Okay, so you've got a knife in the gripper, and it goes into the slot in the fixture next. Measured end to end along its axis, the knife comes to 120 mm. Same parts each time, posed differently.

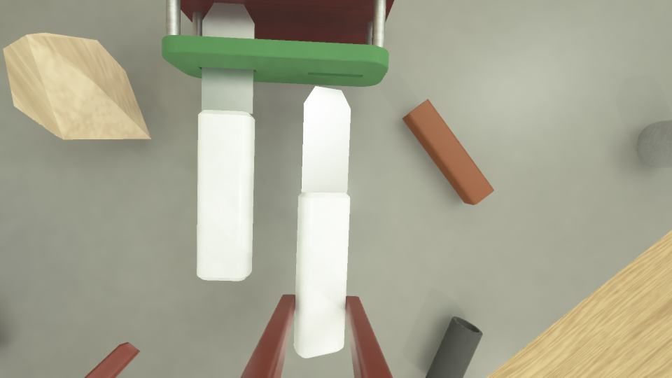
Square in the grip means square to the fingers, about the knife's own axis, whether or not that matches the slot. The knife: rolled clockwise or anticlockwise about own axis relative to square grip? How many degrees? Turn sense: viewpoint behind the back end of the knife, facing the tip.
21° clockwise

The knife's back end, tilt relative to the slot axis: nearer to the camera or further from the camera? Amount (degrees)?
0°
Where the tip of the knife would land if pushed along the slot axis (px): (328, 74)
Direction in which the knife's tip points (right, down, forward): [0.04, -1.00, -0.07]

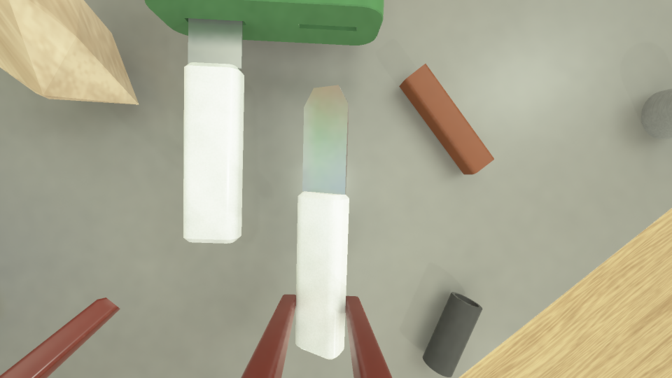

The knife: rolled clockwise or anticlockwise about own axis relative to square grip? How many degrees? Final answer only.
30° anticlockwise

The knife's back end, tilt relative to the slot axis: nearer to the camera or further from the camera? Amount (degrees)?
2° further
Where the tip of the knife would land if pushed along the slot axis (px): (328, 29)
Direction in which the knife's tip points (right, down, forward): [0.03, -1.00, -0.09]

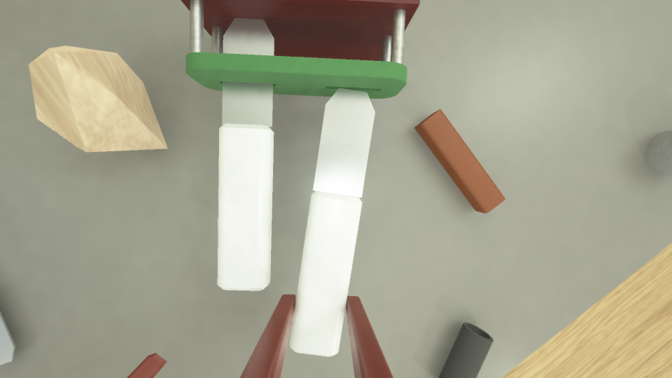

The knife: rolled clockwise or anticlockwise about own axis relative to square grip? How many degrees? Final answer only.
0°
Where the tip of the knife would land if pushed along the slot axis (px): (353, 87)
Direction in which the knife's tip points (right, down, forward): [0.15, -0.99, -0.07]

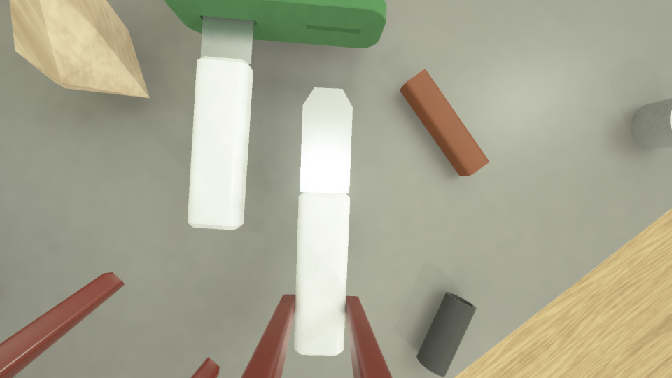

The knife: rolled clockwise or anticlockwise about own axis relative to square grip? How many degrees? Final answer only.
0°

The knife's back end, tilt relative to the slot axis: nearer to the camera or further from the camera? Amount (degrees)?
2° further
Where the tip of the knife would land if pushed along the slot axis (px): (332, 26)
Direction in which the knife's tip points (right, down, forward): [0.04, -1.00, -0.07]

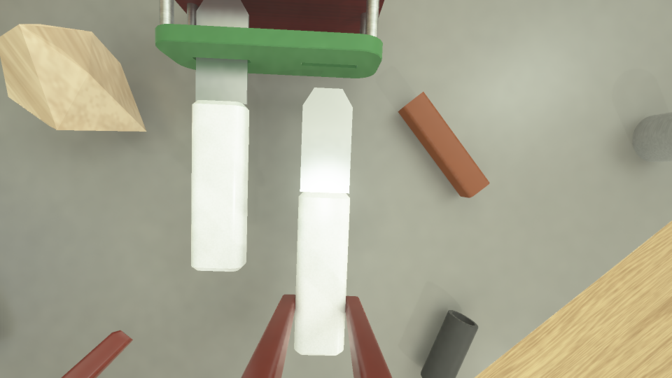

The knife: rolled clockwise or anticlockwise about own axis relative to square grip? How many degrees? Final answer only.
0°

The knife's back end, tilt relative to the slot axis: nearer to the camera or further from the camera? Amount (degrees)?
0°
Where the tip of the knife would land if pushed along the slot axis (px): (329, 65)
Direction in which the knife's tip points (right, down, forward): [0.04, -1.00, -0.07]

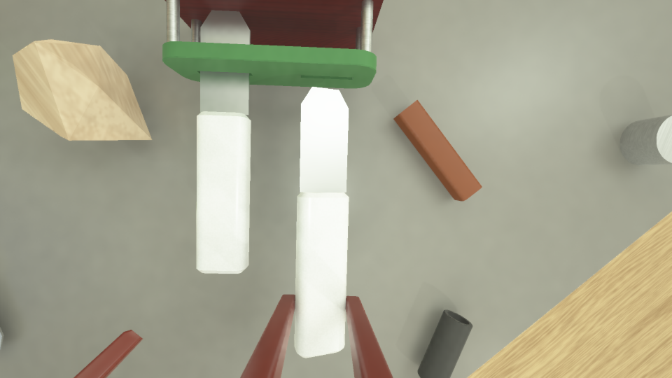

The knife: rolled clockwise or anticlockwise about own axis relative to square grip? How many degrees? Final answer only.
18° clockwise

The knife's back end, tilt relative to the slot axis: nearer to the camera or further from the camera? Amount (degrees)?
0°
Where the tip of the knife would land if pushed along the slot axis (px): (326, 72)
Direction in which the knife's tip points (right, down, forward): [0.03, -1.00, -0.06]

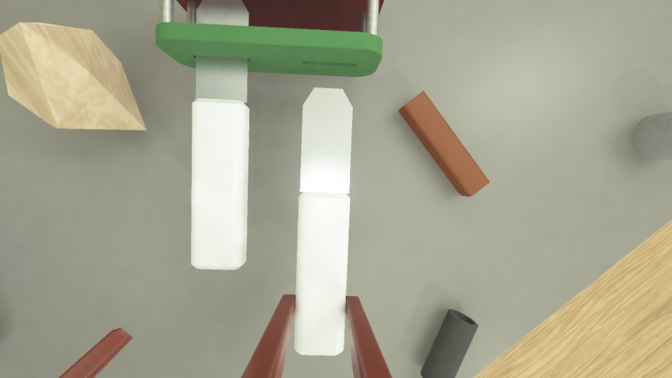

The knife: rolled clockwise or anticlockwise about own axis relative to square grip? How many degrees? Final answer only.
0°

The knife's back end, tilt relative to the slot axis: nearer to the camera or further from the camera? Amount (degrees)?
0°
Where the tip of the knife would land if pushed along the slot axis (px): (329, 63)
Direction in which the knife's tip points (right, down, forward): [0.04, -1.00, -0.07]

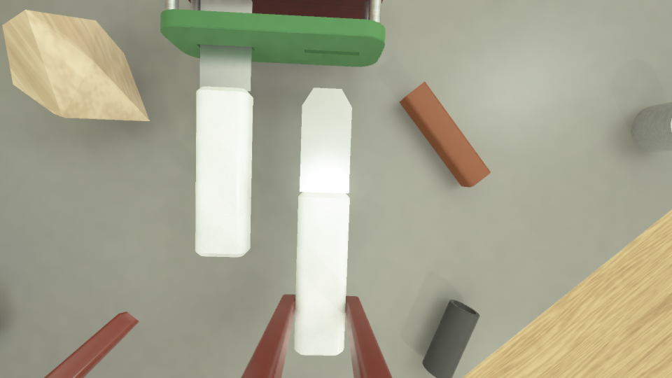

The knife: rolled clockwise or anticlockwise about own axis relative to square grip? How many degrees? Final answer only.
0°

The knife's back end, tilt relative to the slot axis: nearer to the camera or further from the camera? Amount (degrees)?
0°
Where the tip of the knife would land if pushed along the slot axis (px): (329, 51)
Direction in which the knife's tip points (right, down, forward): [0.04, -1.00, -0.06]
